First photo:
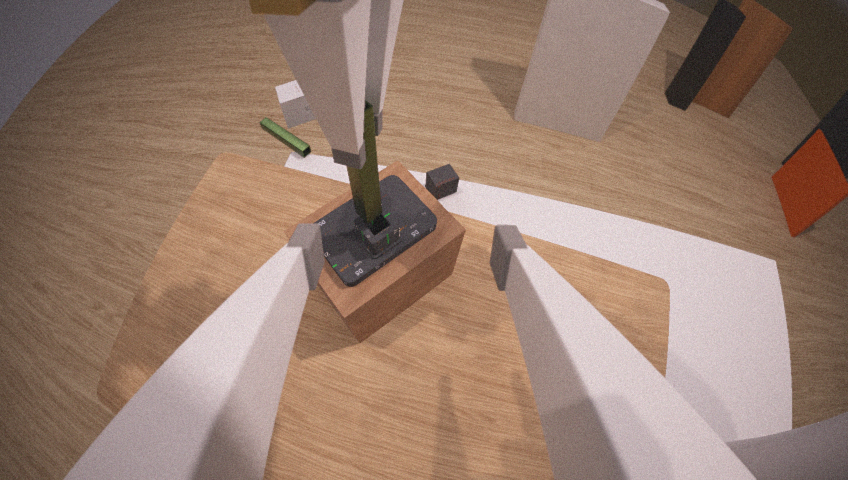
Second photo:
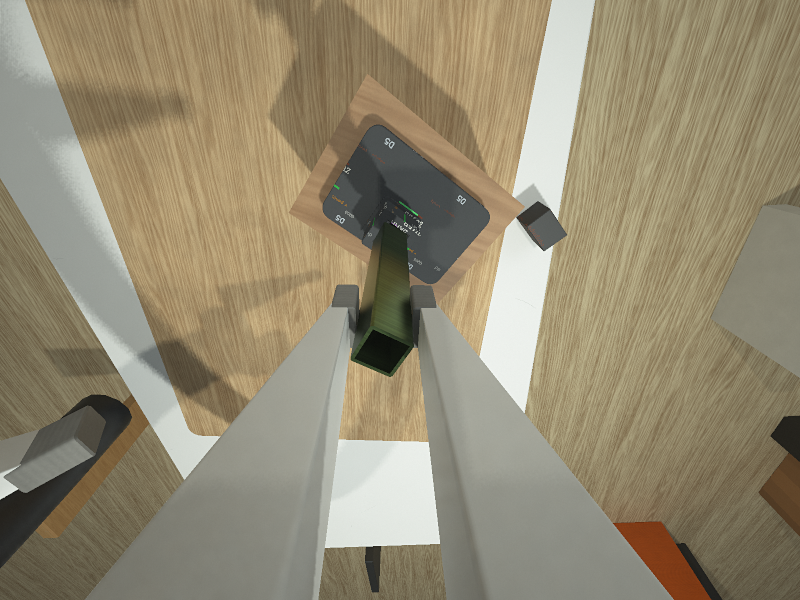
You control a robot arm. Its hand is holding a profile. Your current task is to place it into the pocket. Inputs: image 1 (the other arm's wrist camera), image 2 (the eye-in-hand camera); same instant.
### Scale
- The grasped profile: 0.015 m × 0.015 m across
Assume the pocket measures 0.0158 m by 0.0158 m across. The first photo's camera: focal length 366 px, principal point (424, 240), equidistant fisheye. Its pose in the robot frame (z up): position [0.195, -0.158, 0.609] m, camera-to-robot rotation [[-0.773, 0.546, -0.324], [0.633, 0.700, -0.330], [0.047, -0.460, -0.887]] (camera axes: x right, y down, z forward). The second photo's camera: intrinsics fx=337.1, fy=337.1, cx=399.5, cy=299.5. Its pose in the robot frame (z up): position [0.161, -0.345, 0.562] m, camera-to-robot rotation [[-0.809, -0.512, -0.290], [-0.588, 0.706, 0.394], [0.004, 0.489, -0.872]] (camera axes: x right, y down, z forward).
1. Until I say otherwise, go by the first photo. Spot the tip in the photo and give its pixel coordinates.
(369, 211)
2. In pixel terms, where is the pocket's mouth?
(376, 222)
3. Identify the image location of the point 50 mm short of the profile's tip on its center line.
(362, 171)
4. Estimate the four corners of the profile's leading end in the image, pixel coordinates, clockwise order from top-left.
(355, 211), (369, 200), (382, 212), (368, 224)
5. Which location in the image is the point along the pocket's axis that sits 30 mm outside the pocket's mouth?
(373, 202)
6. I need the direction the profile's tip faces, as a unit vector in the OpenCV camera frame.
[-0.05, 0.46, 0.89]
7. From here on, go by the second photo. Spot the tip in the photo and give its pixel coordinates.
(389, 238)
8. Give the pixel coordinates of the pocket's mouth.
(390, 238)
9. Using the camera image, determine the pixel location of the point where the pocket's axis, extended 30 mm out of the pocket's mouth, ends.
(389, 256)
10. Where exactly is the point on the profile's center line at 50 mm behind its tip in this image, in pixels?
(387, 275)
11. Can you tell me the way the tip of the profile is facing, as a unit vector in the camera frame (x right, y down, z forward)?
[0.00, -0.49, 0.87]
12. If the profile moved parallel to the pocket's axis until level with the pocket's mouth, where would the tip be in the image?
(390, 230)
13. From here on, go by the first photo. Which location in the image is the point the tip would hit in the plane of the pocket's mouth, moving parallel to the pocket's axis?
(370, 221)
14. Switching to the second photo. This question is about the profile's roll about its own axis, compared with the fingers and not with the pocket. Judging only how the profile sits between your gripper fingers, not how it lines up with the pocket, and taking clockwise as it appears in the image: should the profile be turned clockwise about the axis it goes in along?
No
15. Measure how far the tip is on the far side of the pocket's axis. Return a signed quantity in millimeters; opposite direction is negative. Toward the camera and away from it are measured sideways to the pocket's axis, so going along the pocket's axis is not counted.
-4.9
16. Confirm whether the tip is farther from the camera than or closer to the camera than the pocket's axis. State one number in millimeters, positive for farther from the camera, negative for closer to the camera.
-4.9
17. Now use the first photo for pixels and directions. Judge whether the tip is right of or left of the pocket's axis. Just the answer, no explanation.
left
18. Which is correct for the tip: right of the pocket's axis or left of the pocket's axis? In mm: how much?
left, 4.5 mm
